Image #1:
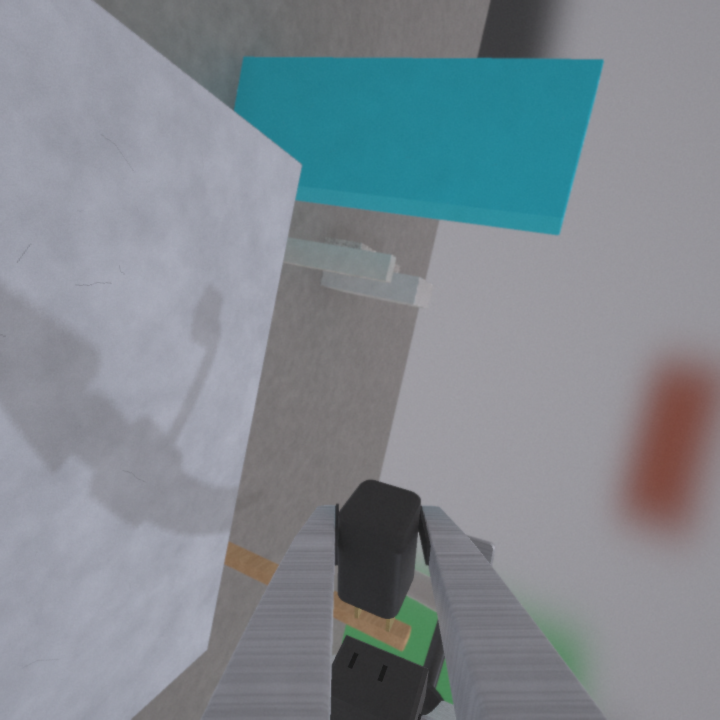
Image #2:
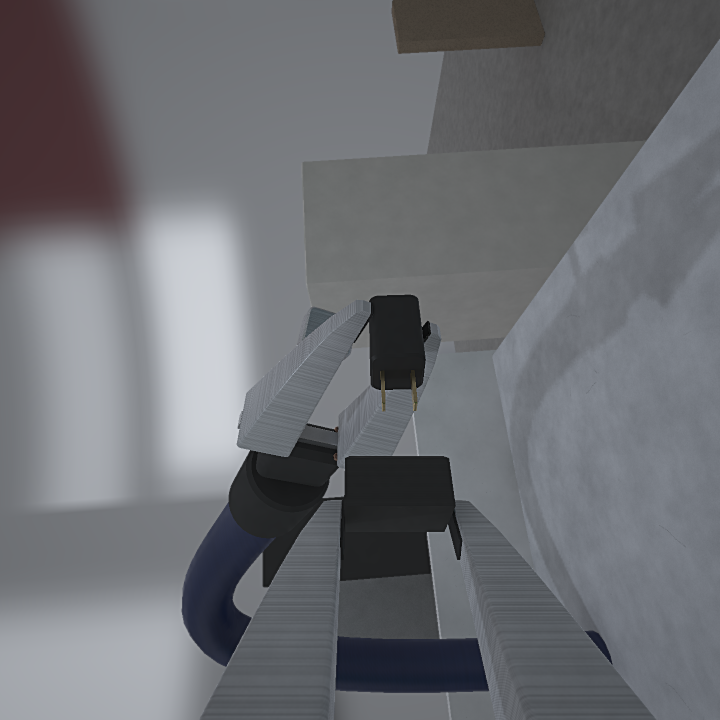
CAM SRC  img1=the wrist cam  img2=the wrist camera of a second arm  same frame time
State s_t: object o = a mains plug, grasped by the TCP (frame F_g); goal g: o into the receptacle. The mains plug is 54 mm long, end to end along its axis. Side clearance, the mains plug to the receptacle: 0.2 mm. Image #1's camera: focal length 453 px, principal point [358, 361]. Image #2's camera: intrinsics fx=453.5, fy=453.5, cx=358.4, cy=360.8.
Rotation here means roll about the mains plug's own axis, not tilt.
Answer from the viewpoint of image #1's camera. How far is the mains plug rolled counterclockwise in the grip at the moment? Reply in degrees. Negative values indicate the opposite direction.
-26
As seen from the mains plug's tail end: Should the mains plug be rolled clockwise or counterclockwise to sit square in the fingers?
Counterclockwise
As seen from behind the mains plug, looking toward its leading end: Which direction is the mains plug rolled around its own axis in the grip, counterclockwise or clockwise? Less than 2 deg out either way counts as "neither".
Clockwise
